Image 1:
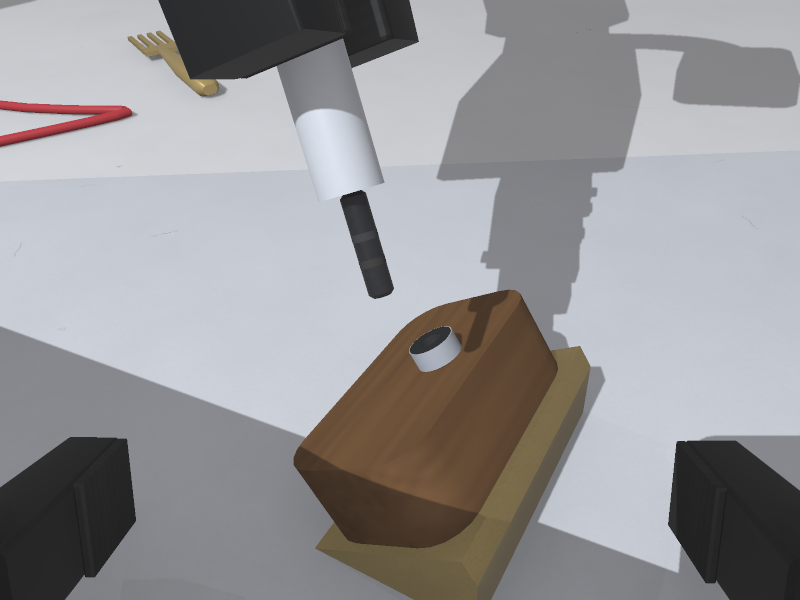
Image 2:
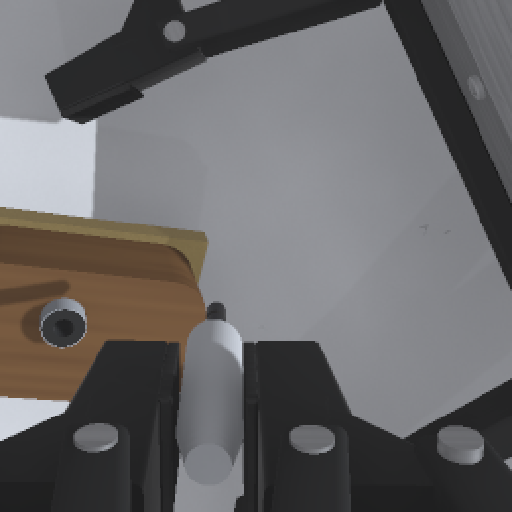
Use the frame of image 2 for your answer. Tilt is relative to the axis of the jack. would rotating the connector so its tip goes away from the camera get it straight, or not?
no

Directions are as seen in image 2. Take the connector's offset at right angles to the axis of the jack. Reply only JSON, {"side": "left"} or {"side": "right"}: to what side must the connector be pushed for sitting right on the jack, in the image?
{"side": "left"}

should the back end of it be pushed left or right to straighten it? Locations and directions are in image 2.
right

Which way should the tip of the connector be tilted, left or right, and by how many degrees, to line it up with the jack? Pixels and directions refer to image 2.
Left, 11 degrees

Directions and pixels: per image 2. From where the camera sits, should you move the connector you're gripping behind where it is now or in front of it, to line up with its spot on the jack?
Behind

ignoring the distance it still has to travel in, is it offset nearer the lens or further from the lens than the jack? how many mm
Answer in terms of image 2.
nearer the lens, 9.3 mm

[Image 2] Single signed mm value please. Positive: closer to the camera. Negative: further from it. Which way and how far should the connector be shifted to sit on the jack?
-9.3
